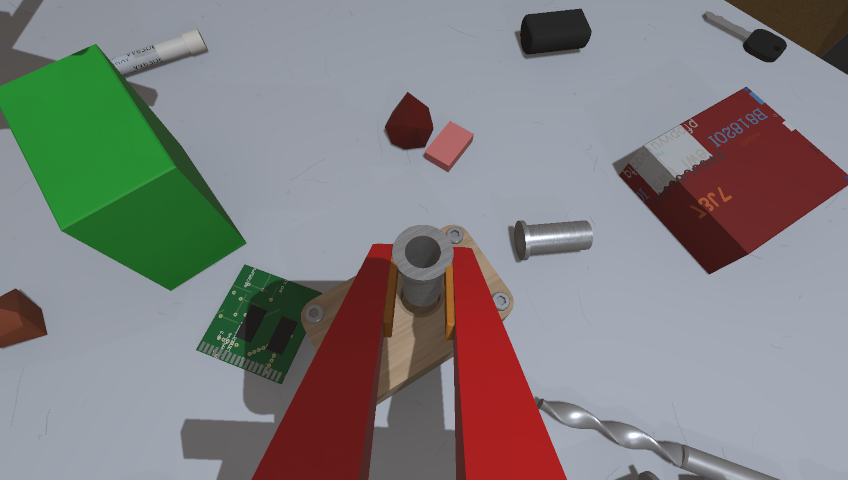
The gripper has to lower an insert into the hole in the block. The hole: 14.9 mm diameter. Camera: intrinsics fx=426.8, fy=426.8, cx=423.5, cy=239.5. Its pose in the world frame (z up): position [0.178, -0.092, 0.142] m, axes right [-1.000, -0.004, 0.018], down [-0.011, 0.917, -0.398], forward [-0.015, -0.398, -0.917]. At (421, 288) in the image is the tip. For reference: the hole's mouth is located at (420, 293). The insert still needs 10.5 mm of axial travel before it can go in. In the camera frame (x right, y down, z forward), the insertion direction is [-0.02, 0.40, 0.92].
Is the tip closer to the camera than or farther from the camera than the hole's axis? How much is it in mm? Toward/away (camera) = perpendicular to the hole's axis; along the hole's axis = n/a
1.3 mm closer
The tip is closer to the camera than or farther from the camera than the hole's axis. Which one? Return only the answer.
Closer
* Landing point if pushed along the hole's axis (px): (421, 297)
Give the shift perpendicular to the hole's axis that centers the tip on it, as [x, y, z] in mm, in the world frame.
[0.4, -1.3, 0.0]
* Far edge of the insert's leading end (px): (422, 271)
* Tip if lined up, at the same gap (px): (420, 285)
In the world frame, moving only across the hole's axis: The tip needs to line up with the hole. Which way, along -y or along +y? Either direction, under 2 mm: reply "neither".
neither
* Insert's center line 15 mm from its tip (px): (422, 271)
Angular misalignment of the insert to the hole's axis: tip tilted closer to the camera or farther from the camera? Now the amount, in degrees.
4 degrees closer
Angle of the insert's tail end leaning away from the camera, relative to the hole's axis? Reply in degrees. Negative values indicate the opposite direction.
4
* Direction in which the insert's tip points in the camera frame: [-0.01, 0.46, 0.89]
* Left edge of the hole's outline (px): (400, 292)
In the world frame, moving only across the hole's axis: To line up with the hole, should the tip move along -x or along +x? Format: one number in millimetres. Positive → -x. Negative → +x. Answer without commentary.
-0.4
